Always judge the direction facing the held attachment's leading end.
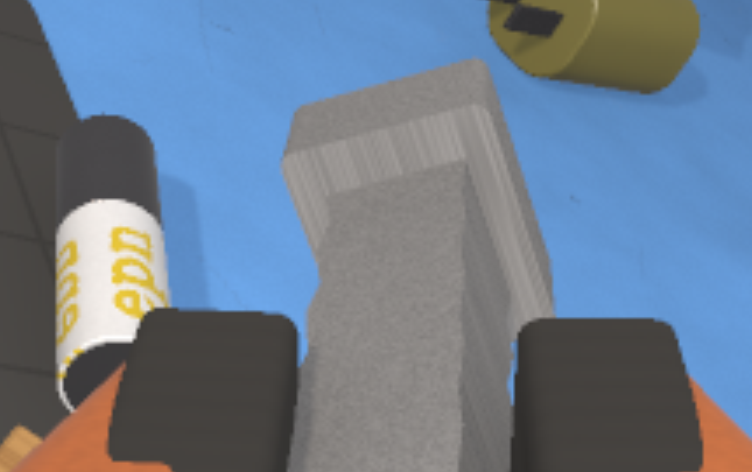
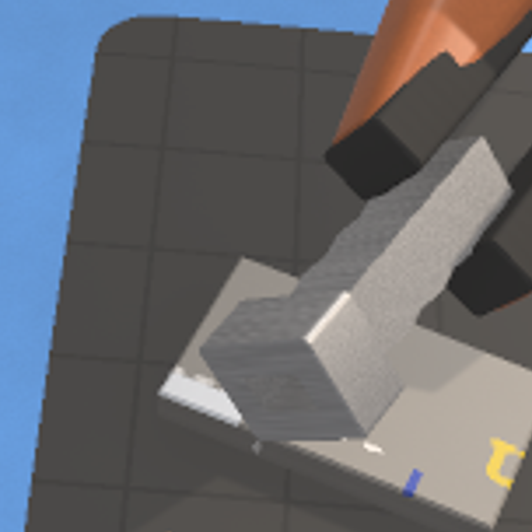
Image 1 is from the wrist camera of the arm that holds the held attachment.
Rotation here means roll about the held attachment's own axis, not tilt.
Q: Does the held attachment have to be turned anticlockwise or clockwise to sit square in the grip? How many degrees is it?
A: 19° anticlockwise

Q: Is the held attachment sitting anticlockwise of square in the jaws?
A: no

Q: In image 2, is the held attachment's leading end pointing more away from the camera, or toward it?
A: toward

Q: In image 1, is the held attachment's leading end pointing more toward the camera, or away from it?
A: away
